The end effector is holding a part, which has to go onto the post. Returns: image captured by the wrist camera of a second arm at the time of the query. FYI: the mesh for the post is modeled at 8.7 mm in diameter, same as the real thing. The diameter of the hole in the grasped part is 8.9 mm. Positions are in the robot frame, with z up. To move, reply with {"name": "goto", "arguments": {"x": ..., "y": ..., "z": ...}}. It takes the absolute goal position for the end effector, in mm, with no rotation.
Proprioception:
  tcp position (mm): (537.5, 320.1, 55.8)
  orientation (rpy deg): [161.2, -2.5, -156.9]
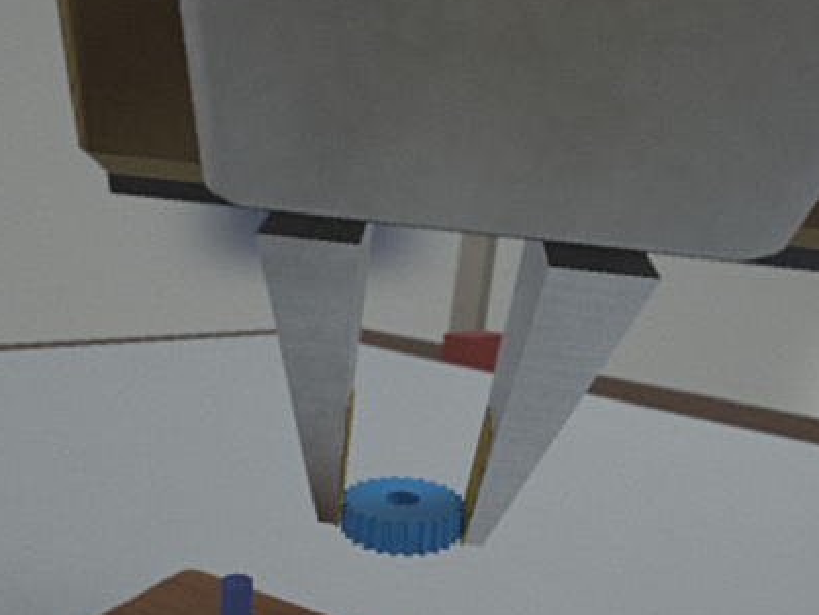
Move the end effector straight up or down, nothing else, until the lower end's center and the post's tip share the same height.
{"name": "goto", "arguments": {"x": 537.5, "y": 320.1, "z": 40.3}}
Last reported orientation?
[161.2, -2.5, -156.9]
